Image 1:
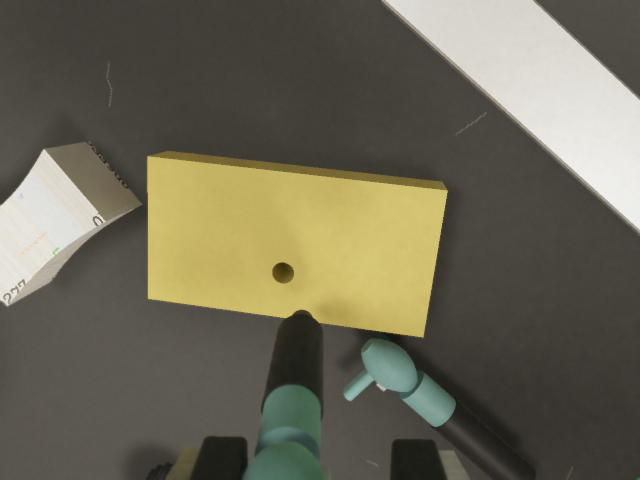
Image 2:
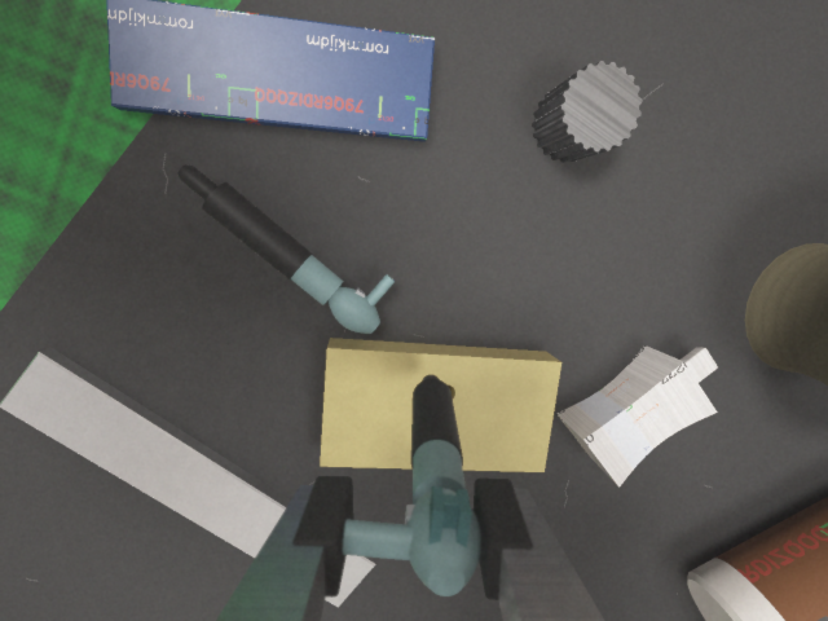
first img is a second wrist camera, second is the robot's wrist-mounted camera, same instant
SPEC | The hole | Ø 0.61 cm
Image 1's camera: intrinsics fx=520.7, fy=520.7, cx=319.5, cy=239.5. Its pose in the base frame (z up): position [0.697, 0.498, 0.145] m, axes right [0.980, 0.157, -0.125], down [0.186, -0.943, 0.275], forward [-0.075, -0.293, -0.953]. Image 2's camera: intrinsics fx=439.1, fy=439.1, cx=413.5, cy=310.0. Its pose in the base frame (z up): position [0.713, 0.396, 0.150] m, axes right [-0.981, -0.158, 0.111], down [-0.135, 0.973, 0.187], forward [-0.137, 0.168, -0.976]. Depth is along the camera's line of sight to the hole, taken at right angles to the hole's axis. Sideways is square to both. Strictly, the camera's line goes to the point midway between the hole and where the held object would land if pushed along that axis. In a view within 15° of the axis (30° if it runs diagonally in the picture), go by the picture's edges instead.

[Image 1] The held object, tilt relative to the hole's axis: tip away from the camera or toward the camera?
away
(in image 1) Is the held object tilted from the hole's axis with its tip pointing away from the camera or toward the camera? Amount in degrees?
away, 5.2°
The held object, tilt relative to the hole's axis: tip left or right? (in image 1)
left
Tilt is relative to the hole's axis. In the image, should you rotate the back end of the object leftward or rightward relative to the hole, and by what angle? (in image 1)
Leftward, 5.1°
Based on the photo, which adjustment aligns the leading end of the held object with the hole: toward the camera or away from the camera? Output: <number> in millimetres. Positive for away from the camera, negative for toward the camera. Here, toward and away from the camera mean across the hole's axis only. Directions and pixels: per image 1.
-4.8
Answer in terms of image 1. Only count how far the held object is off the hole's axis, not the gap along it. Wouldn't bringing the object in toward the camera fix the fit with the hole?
Yes
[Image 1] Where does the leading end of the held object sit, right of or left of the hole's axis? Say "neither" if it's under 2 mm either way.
right
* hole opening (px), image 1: (283, 273)
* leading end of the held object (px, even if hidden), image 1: (302, 317)
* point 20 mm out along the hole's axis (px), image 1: (266, 301)
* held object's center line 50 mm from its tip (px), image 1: (289, 432)
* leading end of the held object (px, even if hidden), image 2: (430, 381)
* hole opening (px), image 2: (446, 393)
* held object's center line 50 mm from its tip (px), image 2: (438, 480)
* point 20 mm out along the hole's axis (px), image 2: (458, 419)
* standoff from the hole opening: 10.1 mm
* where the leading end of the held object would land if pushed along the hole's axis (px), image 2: (426, 370)
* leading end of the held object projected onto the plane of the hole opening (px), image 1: (307, 302)
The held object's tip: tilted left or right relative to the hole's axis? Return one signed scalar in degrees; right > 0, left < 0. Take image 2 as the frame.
+7.3
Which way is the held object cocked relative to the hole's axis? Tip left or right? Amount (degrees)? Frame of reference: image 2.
right, 7.3°
